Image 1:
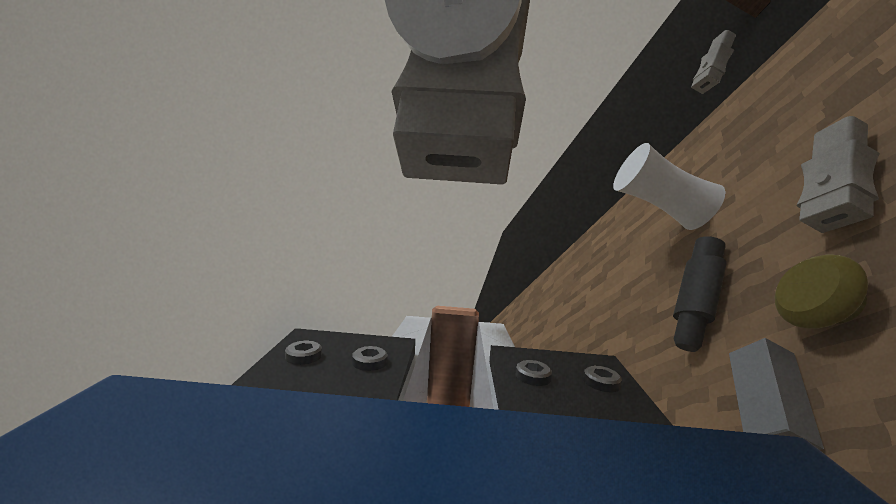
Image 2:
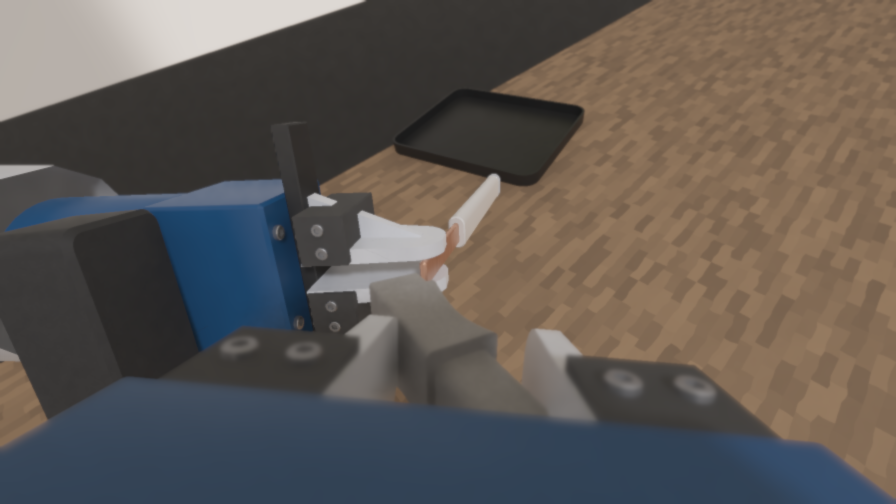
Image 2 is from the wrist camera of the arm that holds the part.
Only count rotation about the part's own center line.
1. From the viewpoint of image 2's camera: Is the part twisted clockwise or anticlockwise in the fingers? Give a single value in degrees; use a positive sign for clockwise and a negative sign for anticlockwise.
-4

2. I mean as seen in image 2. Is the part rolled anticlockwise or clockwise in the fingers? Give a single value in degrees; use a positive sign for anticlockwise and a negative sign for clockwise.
4

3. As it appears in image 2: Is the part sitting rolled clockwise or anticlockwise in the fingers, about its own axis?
Anticlockwise
